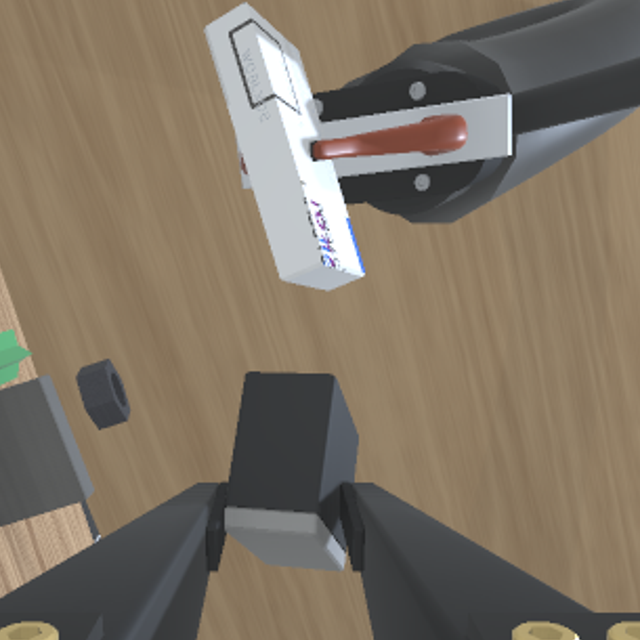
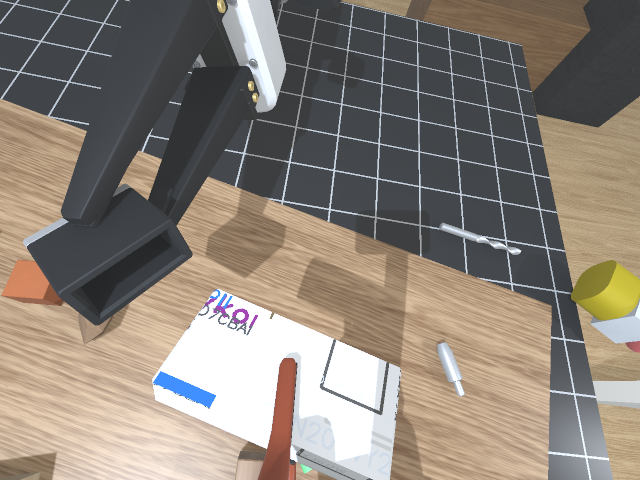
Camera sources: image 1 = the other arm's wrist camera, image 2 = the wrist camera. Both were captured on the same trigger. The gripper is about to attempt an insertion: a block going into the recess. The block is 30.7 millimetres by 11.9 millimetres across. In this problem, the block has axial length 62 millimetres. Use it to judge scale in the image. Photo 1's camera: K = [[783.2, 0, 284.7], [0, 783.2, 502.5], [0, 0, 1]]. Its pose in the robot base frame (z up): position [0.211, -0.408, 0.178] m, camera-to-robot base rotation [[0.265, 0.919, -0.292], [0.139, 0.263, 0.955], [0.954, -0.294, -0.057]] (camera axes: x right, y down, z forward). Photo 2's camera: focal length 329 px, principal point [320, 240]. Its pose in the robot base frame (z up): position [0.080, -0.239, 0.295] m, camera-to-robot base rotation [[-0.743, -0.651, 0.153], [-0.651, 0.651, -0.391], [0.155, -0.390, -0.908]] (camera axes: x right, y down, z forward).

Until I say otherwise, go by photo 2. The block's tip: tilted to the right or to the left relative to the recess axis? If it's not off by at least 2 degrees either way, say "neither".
Left
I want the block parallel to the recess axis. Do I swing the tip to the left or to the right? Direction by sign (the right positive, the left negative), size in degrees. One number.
21
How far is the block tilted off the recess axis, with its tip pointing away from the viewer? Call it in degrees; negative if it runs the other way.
-22
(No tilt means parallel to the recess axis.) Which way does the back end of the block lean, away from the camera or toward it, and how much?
Away from the camera, 22 degrees.
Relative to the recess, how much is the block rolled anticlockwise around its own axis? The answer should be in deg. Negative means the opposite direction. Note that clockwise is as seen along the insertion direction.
-13
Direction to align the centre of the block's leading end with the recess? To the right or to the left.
Right
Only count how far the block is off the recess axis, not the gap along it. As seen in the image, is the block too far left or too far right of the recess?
Too far left
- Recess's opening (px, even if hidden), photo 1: [306, 407]
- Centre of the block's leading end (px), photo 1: [326, 279]
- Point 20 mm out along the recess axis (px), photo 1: [317, 331]
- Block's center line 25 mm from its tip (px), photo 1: [297, 182]
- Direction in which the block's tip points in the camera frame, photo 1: [0.30, 0.95, 0.05]
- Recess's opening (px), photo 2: [135, 272]
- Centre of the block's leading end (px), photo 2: [186, 338]
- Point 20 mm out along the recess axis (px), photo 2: [165, 304]
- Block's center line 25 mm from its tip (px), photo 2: [266, 374]
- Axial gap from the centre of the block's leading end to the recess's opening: 36 mm
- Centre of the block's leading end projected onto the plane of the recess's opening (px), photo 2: [129, 276]
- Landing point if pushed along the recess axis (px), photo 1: [308, 410]
